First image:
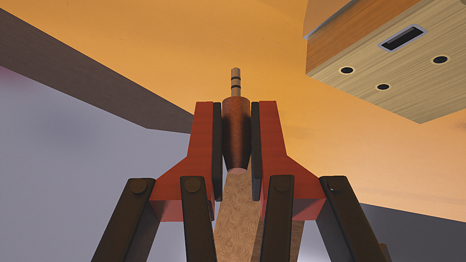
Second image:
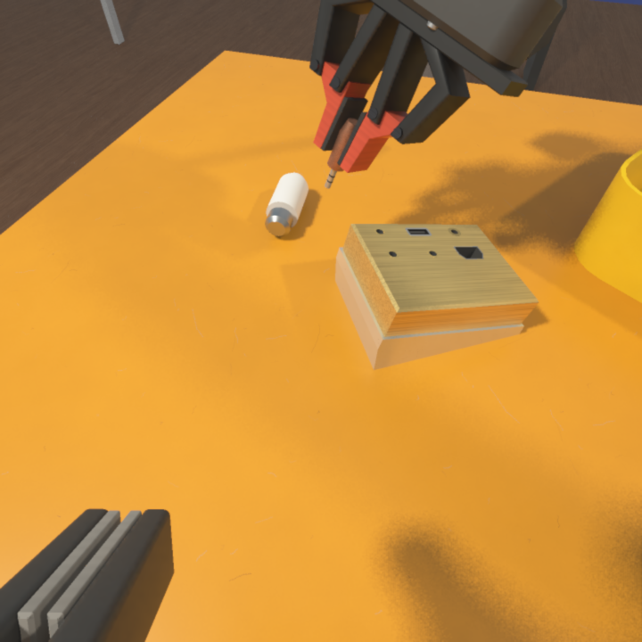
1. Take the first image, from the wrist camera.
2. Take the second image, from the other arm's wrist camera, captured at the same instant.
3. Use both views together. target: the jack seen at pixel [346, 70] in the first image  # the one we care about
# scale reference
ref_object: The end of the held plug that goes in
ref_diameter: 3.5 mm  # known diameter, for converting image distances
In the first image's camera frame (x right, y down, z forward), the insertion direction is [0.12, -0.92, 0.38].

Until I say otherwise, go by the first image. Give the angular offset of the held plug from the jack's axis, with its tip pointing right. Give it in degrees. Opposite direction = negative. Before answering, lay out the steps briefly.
Tip at (235, 69)
30 mm back along its center line: (236, 145)
If it were straight, that would be at (224, 145)
The difference has a component of 11.9 px right
At about 2.95 px/mm, that's 11.9 / 2.95 = 4.0 mm
Its rear end leans asin(4.0 / 30) = 8° that way, so its tip points left
Answer: -8
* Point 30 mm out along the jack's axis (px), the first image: (345, 147)
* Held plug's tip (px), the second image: (327, 187)
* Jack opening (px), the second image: (379, 231)
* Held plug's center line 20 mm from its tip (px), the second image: (340, 156)
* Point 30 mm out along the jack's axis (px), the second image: (399, 180)
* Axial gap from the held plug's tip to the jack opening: 3.8 mm
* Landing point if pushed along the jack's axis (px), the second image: (325, 193)
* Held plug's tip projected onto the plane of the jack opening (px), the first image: (236, 60)
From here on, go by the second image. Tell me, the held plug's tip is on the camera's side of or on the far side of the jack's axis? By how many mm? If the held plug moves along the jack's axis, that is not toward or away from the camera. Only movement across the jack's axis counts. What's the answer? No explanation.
20.4 mm to the far side
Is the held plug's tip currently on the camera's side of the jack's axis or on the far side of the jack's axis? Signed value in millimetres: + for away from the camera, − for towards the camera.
20.4
